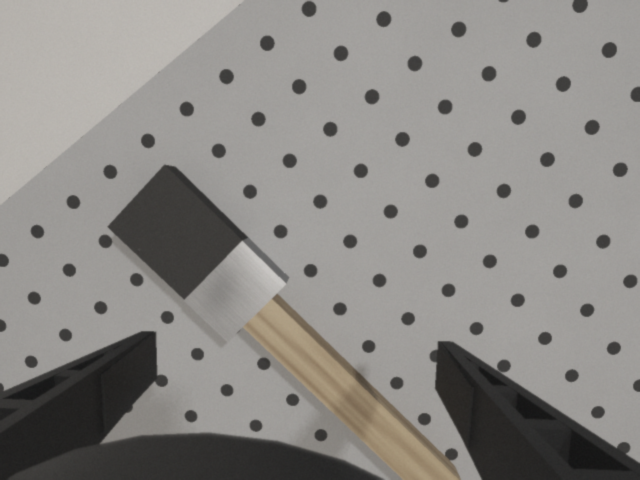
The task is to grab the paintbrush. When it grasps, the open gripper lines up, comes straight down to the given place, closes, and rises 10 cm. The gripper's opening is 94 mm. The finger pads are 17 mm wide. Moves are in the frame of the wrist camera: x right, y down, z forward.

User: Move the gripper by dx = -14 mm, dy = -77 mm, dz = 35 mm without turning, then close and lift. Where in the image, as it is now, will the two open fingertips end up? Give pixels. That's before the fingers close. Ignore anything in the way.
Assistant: (157, 150) and (377, 155)

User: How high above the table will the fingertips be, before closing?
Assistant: 6 mm

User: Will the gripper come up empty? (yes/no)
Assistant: yes

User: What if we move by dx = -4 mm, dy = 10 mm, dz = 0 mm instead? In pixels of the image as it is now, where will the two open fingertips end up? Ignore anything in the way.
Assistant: (144, 384) and (423, 395)

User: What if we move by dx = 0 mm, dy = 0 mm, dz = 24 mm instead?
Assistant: (182, 337) and (417, 345)

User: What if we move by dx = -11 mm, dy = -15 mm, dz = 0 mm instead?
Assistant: (123, 311) and (401, 320)

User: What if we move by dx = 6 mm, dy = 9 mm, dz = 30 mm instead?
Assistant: (201, 355) and (427, 363)

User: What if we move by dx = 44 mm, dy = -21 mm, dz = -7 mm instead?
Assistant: (285, 296) and (583, 305)

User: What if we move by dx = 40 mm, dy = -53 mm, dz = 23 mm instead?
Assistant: (280, 204) and (519, 210)

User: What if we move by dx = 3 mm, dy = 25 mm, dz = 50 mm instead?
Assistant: (209, 375) and (410, 382)
